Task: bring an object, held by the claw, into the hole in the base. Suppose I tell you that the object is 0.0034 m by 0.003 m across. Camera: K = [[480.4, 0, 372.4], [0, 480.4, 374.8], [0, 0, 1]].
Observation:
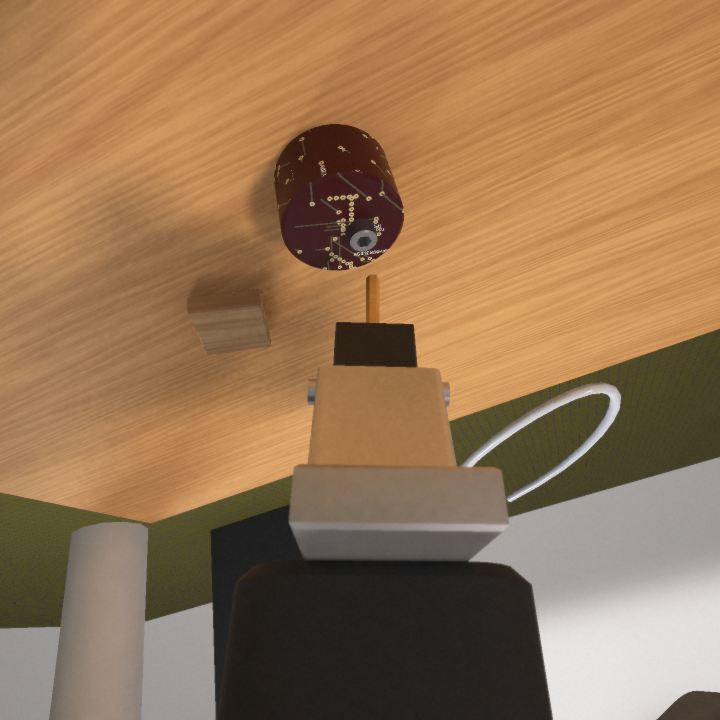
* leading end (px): [372, 277]
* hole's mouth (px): [364, 242]
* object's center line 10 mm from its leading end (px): [372, 307]
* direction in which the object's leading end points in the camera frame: [0.00, -0.86, 0.52]
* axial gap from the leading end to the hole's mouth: 12 mm
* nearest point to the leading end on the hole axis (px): [373, 275]
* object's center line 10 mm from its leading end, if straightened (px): [380, 307]
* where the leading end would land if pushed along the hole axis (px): [363, 244]
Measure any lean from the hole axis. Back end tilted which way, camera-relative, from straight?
Toward the camera.
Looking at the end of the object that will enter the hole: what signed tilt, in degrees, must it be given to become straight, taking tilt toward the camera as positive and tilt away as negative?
2°
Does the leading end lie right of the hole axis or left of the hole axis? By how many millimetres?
0 mm
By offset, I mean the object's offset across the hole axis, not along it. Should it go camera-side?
Yes.
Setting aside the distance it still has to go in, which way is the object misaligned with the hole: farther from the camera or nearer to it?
Farther
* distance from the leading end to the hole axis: 1 mm
